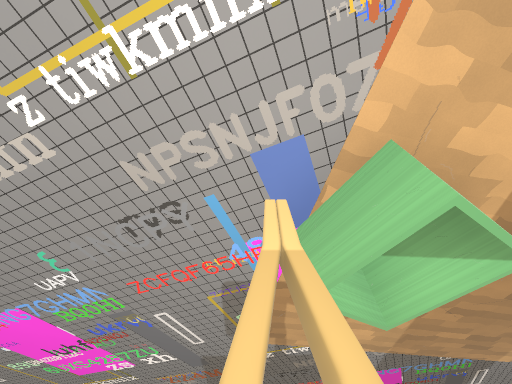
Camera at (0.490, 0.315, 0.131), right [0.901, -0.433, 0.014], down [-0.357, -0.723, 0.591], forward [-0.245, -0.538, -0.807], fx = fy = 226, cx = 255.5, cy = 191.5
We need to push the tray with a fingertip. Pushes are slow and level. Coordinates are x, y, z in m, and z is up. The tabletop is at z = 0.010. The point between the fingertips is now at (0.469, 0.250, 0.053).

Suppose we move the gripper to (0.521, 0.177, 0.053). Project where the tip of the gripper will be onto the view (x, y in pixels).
(408, 266)

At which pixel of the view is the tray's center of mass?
(384, 238)

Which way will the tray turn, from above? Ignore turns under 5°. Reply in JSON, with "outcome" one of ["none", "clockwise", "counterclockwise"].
{"outcome": "none"}

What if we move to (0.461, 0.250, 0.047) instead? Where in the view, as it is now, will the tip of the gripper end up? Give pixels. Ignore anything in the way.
(258, 207)

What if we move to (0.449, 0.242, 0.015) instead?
(245, 191)

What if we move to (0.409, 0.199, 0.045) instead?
(221, 284)

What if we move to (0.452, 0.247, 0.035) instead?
(245, 203)

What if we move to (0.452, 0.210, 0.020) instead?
(270, 226)

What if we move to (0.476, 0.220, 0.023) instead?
(299, 208)

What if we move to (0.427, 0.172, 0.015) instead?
(260, 262)
